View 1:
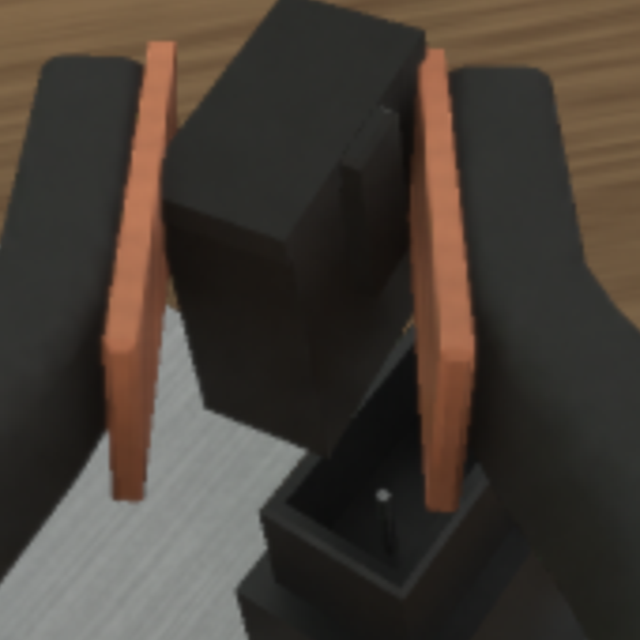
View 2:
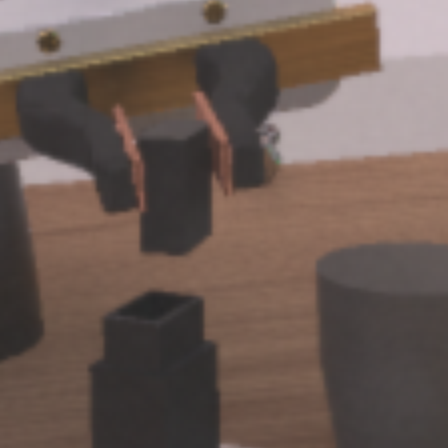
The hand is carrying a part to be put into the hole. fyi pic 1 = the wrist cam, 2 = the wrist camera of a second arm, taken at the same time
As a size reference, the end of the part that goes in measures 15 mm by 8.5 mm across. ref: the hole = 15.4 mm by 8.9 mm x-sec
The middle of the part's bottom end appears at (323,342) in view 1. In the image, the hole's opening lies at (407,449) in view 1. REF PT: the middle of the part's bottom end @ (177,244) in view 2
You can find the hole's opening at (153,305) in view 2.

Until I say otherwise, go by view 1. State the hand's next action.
Twist the part 8.3 deg clockwise, as seen from its top. Move the part 4.3 mm right and 1.0 mm toward the camera. Then push it straight in.
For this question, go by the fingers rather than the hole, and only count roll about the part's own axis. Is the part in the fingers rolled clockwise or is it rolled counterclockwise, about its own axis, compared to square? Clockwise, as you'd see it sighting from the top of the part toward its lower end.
Clockwise
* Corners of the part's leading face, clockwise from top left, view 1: (319,236), (437,276), (328,462), (205,411)
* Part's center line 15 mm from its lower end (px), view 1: (297,182)
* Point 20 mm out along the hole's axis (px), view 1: (383,257)
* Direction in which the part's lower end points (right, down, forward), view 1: [0.12, 0.72, 0.68]
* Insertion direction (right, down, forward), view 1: [0.12, 0.72, 0.68]
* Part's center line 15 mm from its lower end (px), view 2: (175,162)
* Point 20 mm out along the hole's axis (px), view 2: (151,198)
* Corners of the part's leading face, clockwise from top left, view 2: (140,253), (168,232), (212,235), (186,257)
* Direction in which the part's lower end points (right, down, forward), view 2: [0.04, 0.96, 0.29]
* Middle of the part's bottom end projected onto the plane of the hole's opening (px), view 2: (178,304)
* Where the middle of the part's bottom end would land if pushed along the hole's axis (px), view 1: (341,445)
